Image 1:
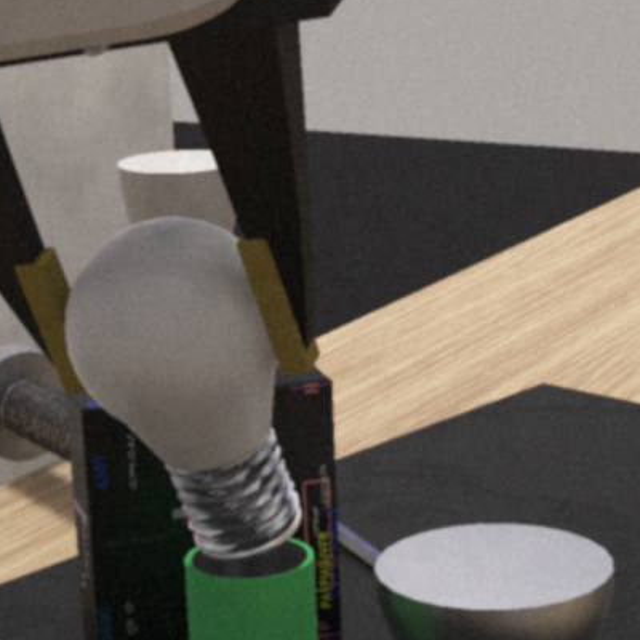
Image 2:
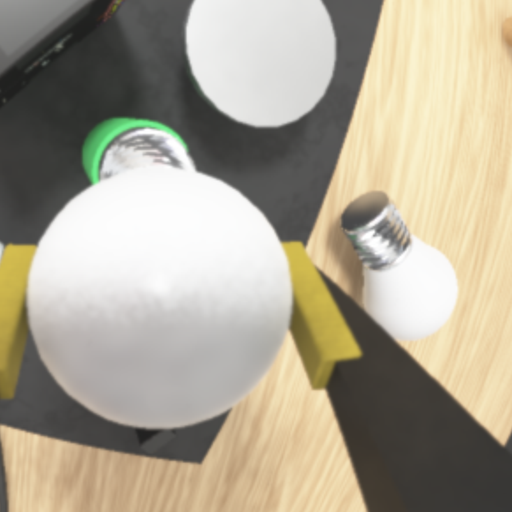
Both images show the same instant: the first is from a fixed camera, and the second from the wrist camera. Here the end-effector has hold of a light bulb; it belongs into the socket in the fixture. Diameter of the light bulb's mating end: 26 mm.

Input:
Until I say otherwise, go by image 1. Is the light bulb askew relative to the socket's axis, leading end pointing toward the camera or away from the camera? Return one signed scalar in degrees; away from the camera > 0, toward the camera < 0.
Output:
12
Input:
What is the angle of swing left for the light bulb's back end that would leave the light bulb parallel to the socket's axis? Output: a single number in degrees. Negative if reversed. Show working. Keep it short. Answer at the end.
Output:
Leading end at [250, 530]
50 mm back along its center line: [182, 346]
If it were straight, that would be at [240, 319]
The difference has a component of 58.8 px left
At about 4.54 px/mm, that's 58.8 / 4.54 = 13.0 mm
Its back end leans asin(13.0 / 50) = 15° that way, so its leading end points right
Final answer: -15
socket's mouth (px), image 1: [249, 557]
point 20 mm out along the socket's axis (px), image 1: [245, 474]
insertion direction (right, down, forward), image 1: [0.03, 0.95, 0.31]
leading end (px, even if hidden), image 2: [147, 170]
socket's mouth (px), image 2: [142, 171]
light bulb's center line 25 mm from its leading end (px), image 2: [151, 214]
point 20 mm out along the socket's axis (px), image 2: [157, 181]
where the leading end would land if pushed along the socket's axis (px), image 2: [143, 167]
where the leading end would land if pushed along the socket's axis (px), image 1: [252, 555]
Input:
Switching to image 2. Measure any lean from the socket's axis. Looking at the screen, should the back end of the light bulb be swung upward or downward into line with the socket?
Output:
upward
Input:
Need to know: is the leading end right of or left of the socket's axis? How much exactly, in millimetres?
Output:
0.1 mm right
